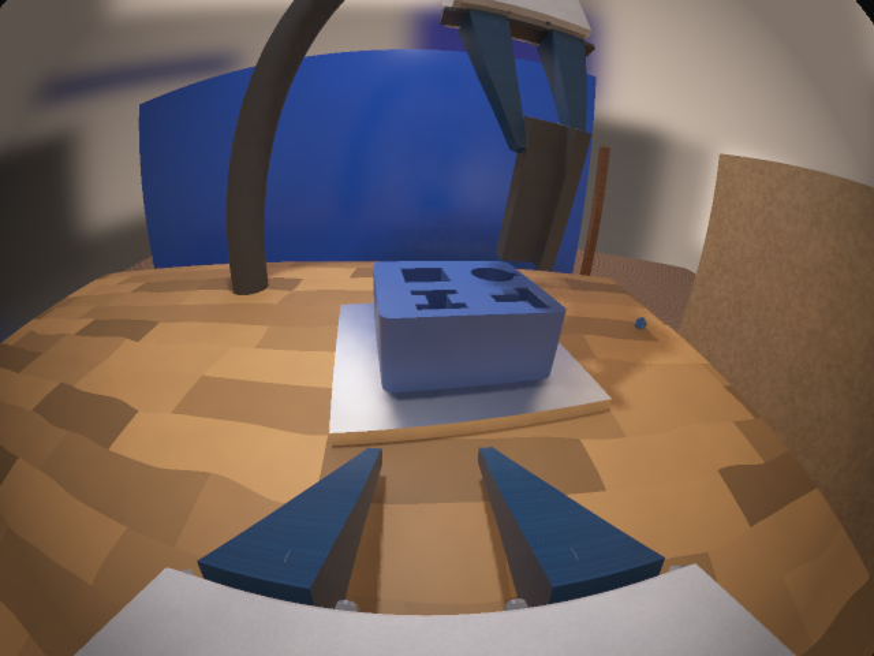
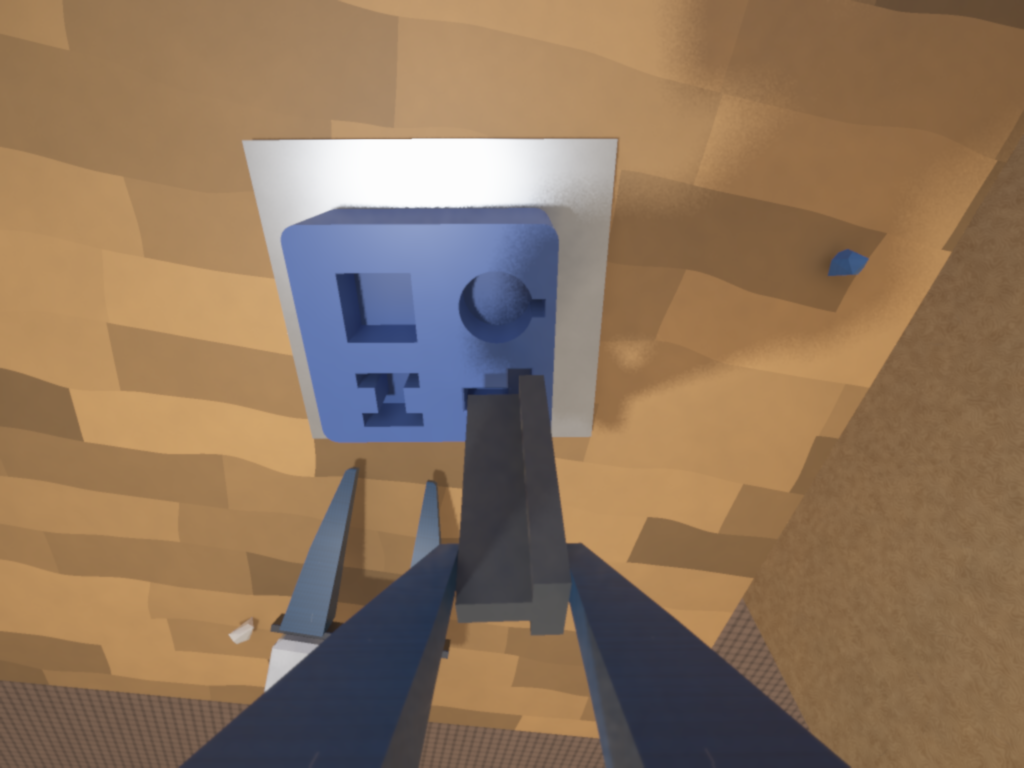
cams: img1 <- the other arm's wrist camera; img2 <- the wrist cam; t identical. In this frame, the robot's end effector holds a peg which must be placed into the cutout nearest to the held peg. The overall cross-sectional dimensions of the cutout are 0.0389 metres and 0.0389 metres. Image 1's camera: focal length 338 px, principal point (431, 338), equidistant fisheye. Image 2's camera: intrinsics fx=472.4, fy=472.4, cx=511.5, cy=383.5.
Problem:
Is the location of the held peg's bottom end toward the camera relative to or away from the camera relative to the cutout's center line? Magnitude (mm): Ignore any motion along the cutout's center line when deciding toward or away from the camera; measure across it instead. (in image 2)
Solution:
Toward, 13.2 mm
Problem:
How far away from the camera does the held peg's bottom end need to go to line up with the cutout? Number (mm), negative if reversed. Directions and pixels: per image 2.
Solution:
13.2
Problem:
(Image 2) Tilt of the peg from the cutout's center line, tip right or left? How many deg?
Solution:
Left, 1.8°
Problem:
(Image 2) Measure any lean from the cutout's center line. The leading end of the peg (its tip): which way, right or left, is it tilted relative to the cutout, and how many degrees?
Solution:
Left, 1.8°
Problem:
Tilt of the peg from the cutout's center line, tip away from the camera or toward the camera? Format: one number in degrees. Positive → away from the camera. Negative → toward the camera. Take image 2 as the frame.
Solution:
-12.2
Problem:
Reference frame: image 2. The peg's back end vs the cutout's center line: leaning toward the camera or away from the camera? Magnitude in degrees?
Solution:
Away, 12.2°
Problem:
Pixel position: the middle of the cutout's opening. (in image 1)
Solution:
(517, 297)
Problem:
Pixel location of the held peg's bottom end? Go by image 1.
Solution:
(520, 257)
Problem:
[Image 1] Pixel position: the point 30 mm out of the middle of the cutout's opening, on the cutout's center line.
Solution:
(522, 259)
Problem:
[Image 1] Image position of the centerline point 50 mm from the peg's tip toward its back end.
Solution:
(536, 196)
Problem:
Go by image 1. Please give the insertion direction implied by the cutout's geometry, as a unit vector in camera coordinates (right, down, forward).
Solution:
[-0.05, 0.87, 0.49]
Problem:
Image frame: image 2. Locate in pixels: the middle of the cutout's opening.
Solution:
(497, 400)
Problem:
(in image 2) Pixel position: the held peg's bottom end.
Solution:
(505, 404)
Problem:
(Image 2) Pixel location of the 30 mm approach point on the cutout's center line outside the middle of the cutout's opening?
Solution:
(496, 428)
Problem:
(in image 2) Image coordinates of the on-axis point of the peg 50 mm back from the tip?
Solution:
(508, 482)
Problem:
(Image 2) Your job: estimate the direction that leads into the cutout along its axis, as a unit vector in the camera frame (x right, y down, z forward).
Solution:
[-0.01, -0.46, 0.89]
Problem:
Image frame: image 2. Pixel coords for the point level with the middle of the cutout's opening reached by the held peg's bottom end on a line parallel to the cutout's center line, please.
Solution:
(505, 379)
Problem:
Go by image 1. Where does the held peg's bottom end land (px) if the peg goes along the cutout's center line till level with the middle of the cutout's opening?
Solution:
(515, 290)
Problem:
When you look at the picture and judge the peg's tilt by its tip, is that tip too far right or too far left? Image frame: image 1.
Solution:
The tip is too far left.
